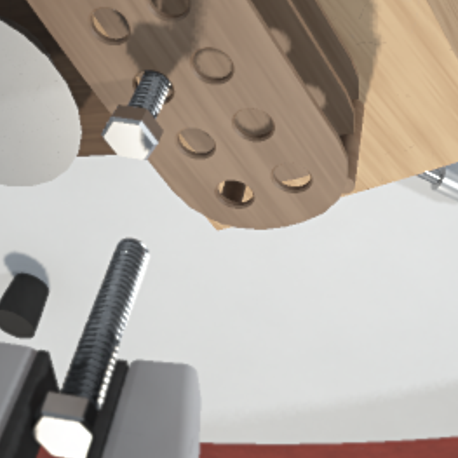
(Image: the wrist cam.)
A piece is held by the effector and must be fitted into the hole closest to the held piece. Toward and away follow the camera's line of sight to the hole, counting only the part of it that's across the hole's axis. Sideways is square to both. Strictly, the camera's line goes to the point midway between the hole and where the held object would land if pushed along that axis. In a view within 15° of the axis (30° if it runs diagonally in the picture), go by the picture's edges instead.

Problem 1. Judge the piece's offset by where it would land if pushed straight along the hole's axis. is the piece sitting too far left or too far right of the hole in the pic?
too far left
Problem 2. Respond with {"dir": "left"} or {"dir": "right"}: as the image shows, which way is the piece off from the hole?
{"dir": "left"}
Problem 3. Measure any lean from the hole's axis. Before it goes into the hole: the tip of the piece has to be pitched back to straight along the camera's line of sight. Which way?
Toward the lens
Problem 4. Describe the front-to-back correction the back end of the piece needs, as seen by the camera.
Leaning away from the camera
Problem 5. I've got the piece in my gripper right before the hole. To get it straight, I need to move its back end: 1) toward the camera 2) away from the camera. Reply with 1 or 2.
2
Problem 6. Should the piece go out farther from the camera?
Yes
